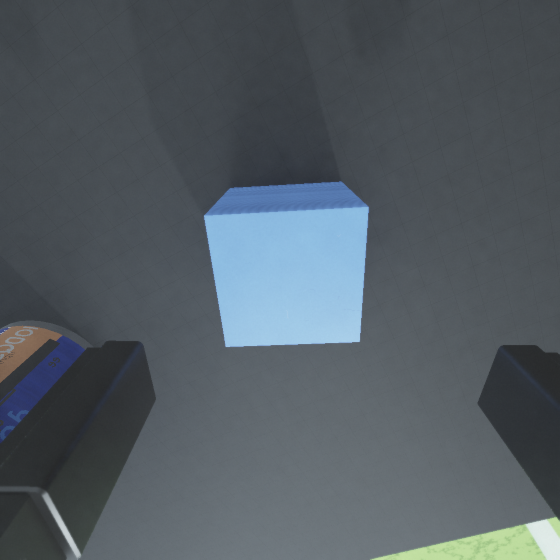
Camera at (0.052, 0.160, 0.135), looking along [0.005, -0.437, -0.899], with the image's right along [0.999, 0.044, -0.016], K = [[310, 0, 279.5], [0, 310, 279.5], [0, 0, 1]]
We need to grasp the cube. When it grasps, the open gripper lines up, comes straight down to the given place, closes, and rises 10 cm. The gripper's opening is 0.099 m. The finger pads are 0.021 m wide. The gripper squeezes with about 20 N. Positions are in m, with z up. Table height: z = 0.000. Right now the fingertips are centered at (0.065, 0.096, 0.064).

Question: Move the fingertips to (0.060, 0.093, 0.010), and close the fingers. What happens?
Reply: It's held firmly, and lifts cleanly.
